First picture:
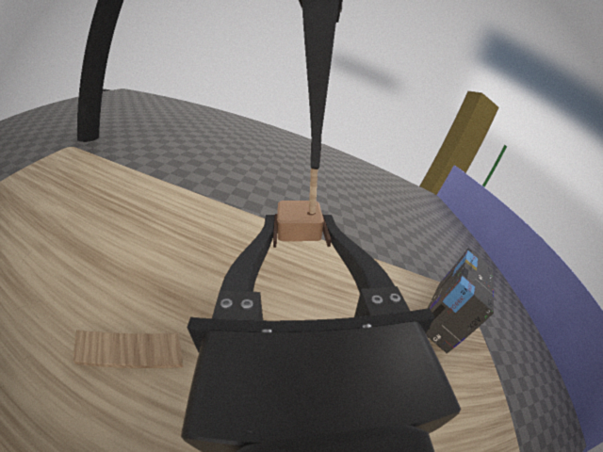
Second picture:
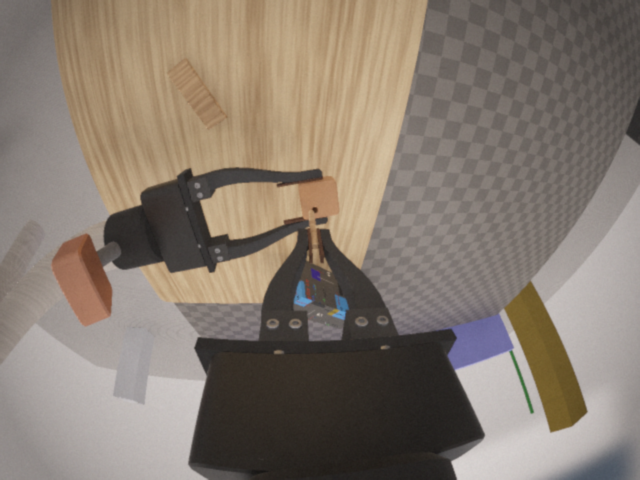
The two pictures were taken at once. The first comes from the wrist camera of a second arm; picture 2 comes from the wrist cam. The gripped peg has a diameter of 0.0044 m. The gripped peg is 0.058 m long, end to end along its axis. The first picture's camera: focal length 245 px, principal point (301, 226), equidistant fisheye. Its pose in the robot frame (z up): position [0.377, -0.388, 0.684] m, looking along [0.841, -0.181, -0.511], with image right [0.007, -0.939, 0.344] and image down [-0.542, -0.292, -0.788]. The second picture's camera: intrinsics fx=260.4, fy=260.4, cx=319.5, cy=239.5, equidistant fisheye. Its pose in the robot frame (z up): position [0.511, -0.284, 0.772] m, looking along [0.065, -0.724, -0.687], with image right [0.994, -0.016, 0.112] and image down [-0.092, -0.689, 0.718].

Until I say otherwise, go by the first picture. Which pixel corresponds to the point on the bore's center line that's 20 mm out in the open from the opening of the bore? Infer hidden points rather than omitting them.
(312, 186)

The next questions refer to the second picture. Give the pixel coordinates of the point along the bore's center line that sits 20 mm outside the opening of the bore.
(317, 219)

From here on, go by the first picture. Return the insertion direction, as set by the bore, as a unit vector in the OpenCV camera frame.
[-0.04, 0.84, 0.54]

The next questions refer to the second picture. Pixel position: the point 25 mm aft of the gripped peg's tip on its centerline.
(312, 224)

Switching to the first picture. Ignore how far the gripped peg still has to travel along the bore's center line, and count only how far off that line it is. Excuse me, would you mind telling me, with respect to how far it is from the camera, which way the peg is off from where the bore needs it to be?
Too near the camera

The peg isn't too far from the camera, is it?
No, it isn't.

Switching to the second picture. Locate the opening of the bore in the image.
(314, 210)

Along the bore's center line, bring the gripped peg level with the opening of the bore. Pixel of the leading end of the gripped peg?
(310, 211)

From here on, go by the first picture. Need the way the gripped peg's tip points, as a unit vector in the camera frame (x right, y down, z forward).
[-0.02, 0.83, 0.56]

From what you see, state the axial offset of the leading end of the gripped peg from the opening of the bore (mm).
2.6 mm

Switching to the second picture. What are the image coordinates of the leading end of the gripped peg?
(311, 212)

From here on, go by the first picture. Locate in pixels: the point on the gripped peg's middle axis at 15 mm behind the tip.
(313, 192)

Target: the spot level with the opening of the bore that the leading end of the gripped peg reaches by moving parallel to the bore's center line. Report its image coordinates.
(311, 215)

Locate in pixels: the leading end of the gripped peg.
(312, 212)

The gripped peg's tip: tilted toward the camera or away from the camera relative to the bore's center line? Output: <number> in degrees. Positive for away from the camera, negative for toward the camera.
2

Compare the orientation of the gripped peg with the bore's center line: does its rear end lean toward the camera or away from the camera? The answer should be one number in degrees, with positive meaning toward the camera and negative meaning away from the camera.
2

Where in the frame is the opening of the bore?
(310, 213)

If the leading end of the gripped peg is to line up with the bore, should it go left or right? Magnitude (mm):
left, 0.8 mm
